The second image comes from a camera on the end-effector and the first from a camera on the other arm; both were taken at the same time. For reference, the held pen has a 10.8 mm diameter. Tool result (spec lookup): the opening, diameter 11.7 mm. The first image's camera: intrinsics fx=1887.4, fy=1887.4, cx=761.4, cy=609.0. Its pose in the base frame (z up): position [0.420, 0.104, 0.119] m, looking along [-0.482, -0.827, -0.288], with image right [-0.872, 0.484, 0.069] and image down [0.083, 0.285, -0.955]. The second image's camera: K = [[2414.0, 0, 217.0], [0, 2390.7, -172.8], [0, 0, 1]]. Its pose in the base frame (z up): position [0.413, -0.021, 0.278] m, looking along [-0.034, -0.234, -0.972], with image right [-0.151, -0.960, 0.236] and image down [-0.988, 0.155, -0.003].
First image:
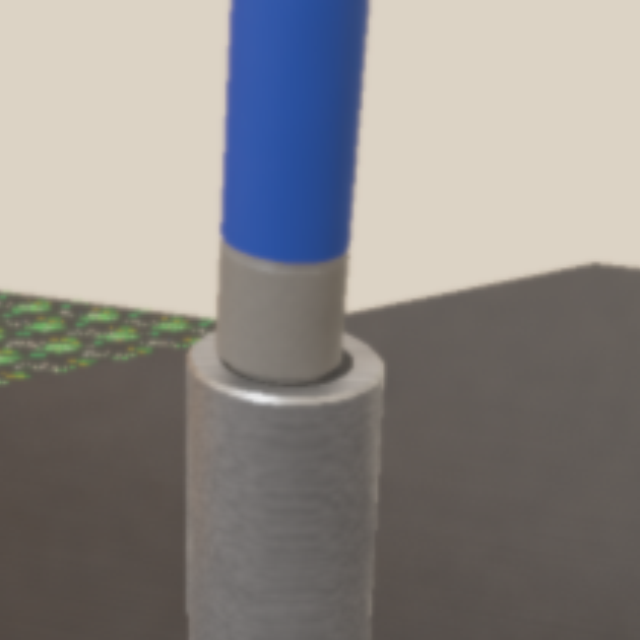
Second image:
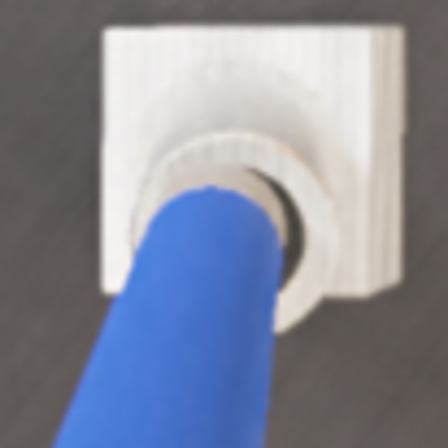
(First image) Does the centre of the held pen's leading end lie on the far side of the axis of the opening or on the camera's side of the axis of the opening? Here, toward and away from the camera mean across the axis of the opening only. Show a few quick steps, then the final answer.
Leading end at [278, 360], opening at [286, 358]
Gap along the axis ≈ 0.4 mm
Pushed straight in, it lands at [278, 364]
Its miss has a component of 6.3 px towards the camera
Scale that way ≈ 4.69 px/mm
Offset = 6.3 / 4.69 = 1.3 mm
Answer: Camera's side
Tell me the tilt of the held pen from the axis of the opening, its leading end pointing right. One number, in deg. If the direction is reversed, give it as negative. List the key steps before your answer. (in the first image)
Leading end at [278, 360]
20 mm back along its center line: [291, 142]
If it were straight, that would be at [283, 139]
The difference has a component of 8.7 px right
At about 12.49 px/mm, that's 8.7 / 12.49 = 0.7 mm
Its back end leans asin(0.7 / 20) = 2° that way, so its leading end points left
Answer: -2
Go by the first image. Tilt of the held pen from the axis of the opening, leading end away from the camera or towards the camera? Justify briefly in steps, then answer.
Leading end at [278, 360]
20 mm back along its center line: [291, 142]
If it were straight, that would be at [283, 139]
The difference has a component of 2.4 px towards the camera
At about 3.85 px/mm, that's 2.4 / 3.85 = 0.6 mm
Its back end leans asin(0.6 / 20) = 2° that way, so its leading end points away from the camera
Answer: Away
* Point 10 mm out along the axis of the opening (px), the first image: [289, 252]
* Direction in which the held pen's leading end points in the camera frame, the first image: [-0.19, 0.83, 0.52]
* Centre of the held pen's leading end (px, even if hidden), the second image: [218, 227]
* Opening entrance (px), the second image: [233, 237]
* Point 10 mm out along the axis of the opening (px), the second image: [232, 259]
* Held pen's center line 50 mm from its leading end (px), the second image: [177, 386]
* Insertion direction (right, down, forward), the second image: [0.01, 0.01, 1.00]
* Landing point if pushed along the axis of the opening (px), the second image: [218, 226]
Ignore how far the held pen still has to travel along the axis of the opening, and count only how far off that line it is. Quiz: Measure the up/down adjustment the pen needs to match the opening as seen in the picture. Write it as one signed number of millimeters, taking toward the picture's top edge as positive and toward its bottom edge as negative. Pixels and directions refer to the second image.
-0.9 mm
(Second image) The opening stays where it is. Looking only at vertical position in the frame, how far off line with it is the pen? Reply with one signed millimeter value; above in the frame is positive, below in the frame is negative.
+0.9 mm
